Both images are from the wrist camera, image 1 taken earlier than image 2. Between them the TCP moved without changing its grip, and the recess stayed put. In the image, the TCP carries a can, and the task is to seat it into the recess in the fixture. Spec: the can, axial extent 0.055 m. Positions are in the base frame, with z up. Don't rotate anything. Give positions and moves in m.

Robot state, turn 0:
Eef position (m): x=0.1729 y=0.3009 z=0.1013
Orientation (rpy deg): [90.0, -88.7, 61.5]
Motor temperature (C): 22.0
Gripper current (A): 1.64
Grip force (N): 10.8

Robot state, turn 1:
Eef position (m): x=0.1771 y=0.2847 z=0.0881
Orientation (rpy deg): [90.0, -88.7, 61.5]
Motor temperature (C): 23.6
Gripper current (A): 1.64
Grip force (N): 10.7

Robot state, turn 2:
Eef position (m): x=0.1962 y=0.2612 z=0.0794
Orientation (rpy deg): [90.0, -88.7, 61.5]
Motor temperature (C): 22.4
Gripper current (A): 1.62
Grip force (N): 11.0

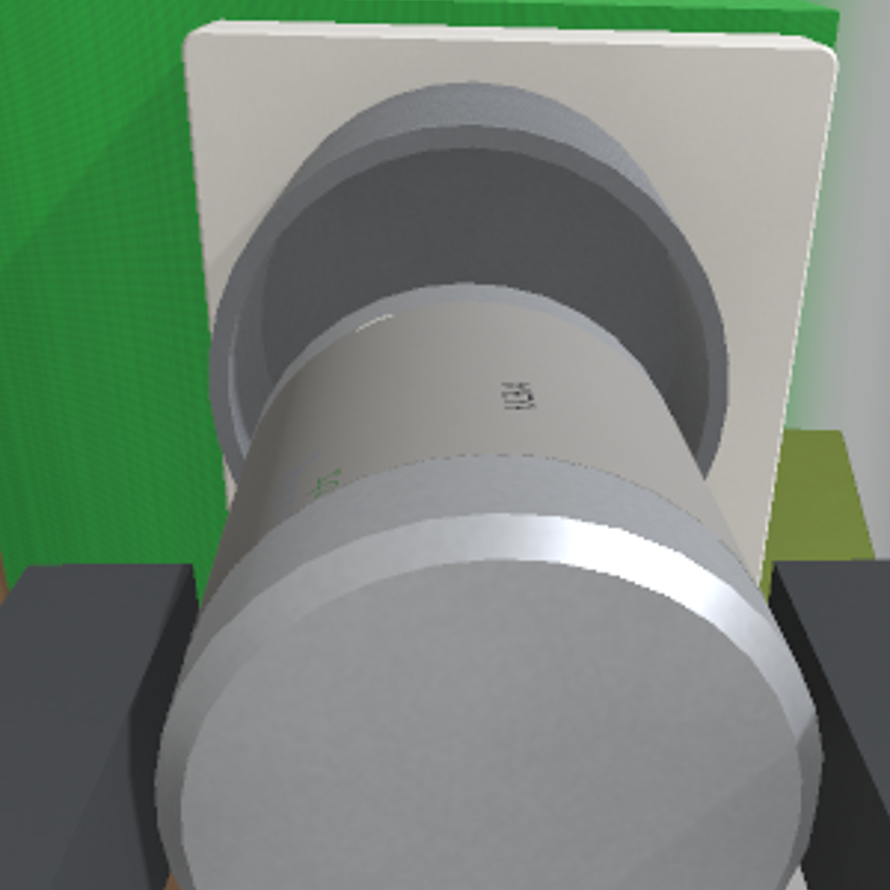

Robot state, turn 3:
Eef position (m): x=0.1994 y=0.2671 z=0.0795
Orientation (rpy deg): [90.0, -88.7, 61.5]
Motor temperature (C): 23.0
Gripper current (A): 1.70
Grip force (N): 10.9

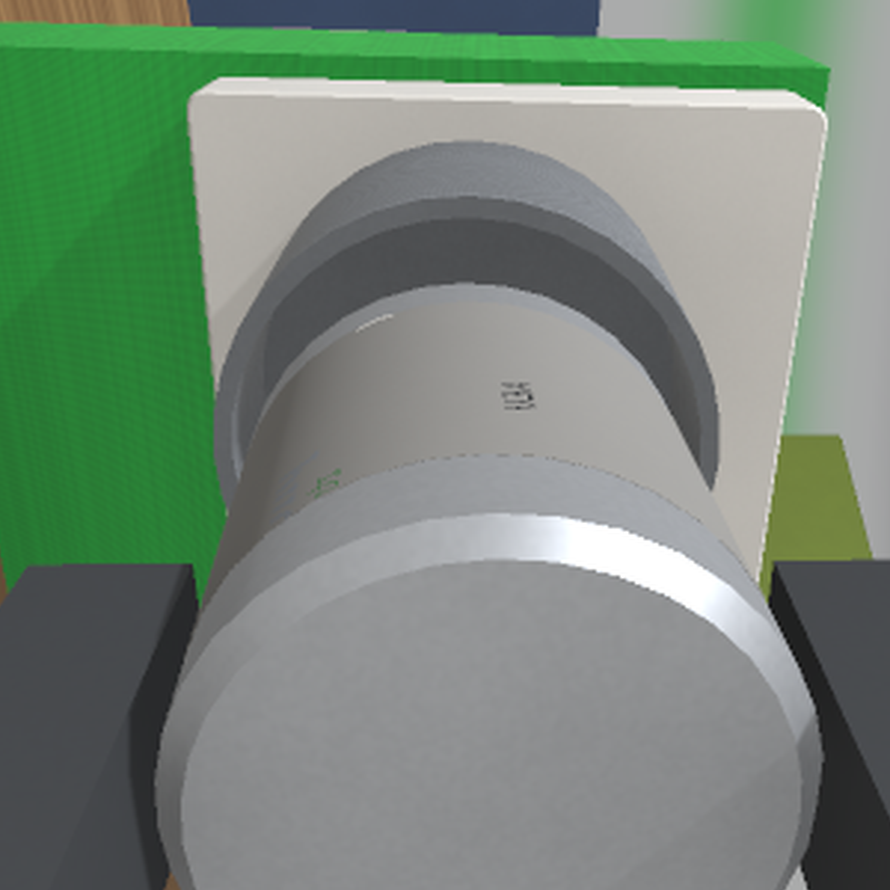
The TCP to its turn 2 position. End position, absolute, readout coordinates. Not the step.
x=0.1962 y=0.2612 z=0.0794
